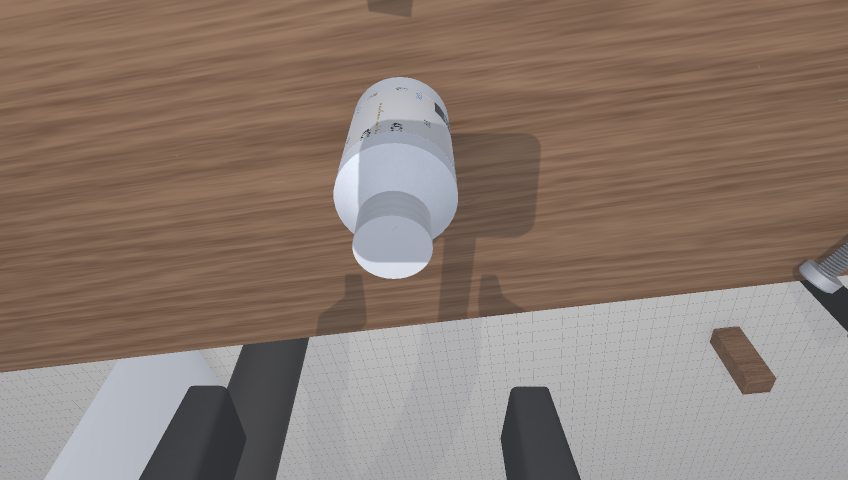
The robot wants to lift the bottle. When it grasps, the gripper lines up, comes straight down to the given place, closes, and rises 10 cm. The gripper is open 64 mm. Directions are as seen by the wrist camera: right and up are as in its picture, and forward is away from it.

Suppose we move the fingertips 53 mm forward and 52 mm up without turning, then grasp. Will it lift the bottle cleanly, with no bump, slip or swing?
Yes.

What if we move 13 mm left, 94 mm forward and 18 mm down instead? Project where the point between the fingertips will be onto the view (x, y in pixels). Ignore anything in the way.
[366, 376]

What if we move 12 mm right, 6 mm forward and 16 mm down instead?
[423, 470]

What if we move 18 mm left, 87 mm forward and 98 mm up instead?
[351, 108]

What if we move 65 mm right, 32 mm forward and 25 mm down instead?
[596, 457]

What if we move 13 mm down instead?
[372, 468]

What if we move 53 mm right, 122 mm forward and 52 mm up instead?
[505, 220]

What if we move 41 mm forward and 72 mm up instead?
[385, 147]
